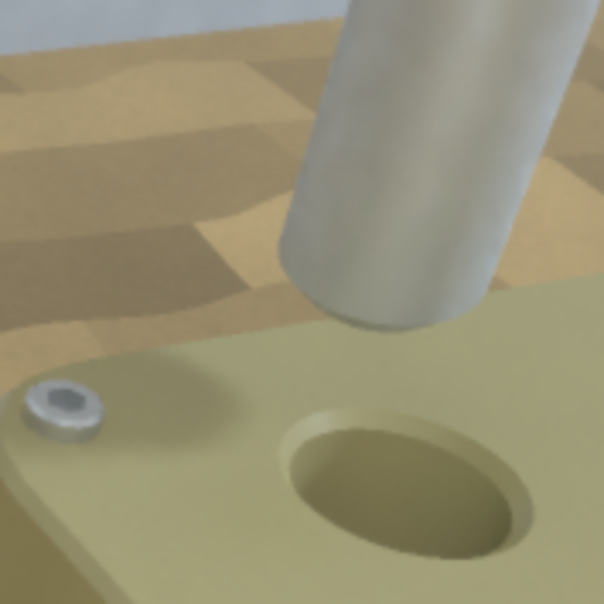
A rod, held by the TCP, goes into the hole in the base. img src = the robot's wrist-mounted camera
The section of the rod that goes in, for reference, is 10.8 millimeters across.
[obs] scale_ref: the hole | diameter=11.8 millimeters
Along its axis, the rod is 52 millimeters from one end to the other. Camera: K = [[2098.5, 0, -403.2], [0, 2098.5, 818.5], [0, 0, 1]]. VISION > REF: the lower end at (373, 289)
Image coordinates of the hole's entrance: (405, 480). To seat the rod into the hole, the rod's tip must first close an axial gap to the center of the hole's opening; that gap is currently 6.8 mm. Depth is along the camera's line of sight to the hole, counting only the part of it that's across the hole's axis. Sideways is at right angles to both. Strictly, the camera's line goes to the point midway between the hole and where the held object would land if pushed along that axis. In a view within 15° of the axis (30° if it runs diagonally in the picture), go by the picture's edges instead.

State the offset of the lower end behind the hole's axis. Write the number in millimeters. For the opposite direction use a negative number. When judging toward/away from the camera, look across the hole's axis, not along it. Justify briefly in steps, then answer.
Lower end at (373, 289), hole at (405, 480)
Gap along the axis ≈ 6.8 mm
Pushed straight in, it lands at (330, 397)
Its miss has a component of 55.9 px away from the viewer
Scale that way ≈ 9.63 px/mm
Offset = 55.9 / 9.63 = 5.8 mm
Final answer: +5.8

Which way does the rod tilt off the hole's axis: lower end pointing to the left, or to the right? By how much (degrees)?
right, 2°

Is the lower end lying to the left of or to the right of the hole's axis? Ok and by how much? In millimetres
left, 5.3 mm

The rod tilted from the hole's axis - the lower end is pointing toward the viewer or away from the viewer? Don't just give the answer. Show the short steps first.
Lower end at (373, 289)
10 mm back along its center line: (430, 121)
If it were straight, that would be at (443, 112)
The difference has a component of 10.7 px toward the viewer
At about 8.46 px/mm, that's 10.7 / 8.46 = 1.3 mm
Its tail end leans asin(1.3 / 10) = 7° that way, so its lower end points away from the viewer
Final answer: away

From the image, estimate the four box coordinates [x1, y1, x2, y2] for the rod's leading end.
[302, 247, 445, 332]

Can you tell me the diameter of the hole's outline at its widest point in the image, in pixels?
232 px

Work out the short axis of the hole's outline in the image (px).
118 px

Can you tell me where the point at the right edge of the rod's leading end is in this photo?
(443, 308)

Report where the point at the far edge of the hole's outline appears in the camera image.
(425, 427)

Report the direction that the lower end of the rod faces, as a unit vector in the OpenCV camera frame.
[0.00, 0.64, 0.77]
